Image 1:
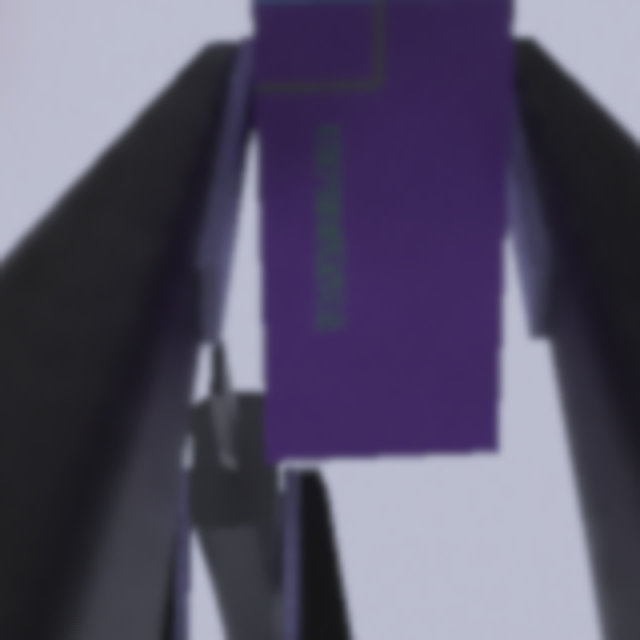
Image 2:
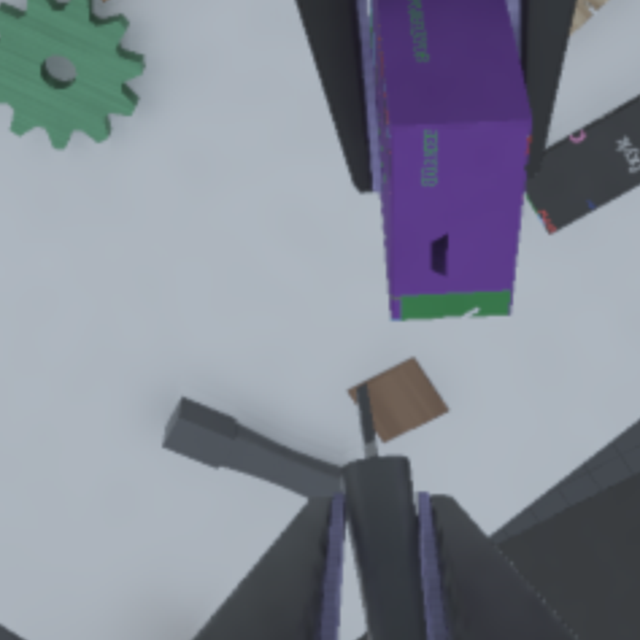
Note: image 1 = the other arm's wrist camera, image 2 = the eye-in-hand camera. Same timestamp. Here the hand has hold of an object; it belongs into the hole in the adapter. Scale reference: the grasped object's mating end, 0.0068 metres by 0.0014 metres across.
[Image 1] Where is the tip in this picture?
[216, 369]

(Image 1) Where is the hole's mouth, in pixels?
[340, 263]

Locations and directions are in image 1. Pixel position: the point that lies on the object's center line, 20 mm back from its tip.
[242, 506]

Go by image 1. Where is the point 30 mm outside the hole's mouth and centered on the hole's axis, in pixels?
[343, 527]

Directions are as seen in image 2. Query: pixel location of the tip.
[362, 396]

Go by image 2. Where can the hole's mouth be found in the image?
[439, 255]

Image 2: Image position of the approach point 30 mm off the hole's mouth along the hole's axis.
[462, 442]

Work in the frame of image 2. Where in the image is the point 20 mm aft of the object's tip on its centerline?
[385, 543]

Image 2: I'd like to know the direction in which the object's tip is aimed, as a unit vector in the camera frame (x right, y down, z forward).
[-0.15, -0.82, 0.56]

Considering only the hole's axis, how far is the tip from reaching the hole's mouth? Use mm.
17.3 mm

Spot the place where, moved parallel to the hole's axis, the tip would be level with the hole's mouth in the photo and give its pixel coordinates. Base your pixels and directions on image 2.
[355, 295]

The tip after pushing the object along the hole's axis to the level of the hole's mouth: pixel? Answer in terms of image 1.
[209, 215]

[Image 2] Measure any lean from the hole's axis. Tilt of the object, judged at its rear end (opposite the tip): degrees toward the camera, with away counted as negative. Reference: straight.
-8°

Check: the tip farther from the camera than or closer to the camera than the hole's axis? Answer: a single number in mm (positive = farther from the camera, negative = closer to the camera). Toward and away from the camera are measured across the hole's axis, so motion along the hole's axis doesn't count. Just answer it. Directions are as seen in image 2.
6.2

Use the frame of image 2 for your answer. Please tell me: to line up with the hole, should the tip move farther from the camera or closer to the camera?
Closer

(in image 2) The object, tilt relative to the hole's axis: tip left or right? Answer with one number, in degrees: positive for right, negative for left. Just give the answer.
-4

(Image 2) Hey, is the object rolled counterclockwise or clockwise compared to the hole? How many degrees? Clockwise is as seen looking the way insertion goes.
1° counterclockwise

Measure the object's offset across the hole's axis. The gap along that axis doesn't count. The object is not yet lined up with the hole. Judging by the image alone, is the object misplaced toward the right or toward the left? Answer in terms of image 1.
Toward the left
